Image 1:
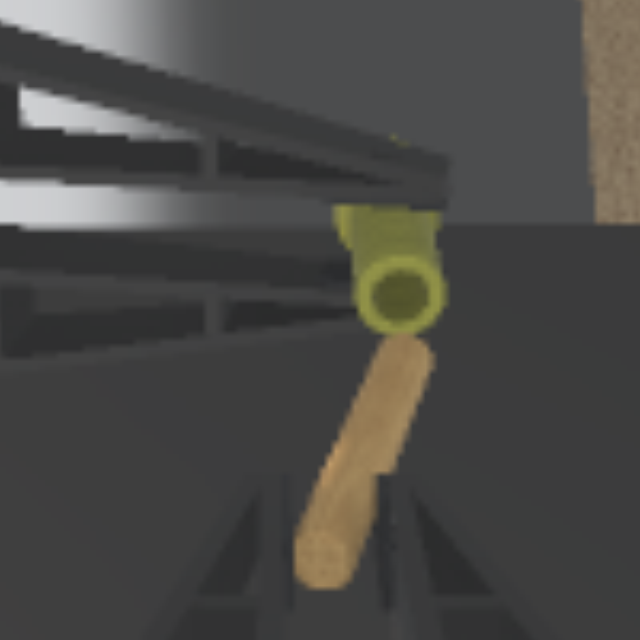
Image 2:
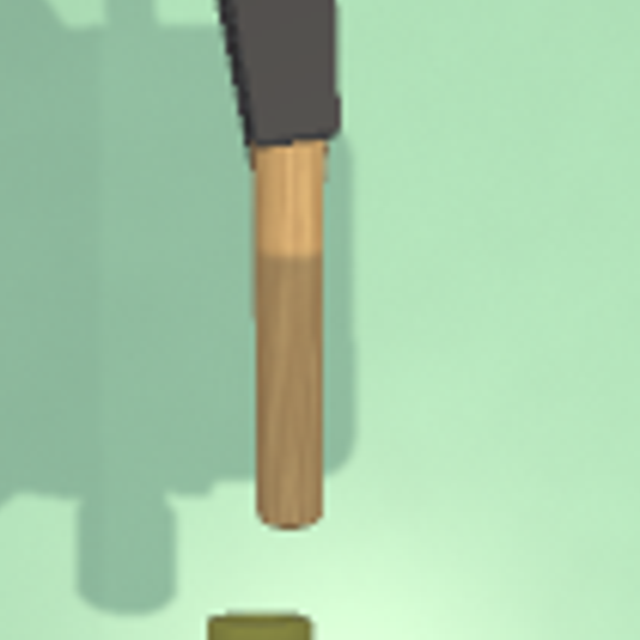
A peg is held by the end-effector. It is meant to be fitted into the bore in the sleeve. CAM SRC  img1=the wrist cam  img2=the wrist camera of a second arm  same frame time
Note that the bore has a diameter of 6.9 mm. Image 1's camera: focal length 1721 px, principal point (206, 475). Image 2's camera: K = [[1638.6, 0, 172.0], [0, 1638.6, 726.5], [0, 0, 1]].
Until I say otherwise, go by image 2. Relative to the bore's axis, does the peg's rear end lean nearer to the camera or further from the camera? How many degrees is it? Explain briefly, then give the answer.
If it were straight, the peg would be seen about 86° from end-on
It's seen about 72° from end-on
Its rear end leans 86 - 72 = 14° nearer to the camera, so its tip points further from the camera
Answer: nearer, 14 degrees
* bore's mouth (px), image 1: (401, 297)
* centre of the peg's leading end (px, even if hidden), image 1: (405, 356)
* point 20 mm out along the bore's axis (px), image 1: (413, 376)
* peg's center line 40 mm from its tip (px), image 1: (332, 533)
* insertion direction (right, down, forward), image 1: [0.03, -0.52, 0.85]
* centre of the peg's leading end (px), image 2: (290, 521)
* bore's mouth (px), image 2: (259, 618)
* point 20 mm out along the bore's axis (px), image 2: (258, 412)
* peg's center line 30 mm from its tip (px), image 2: (288, 201)
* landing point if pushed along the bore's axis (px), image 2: (290, 617)
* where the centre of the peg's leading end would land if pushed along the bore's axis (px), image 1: (400, 320)
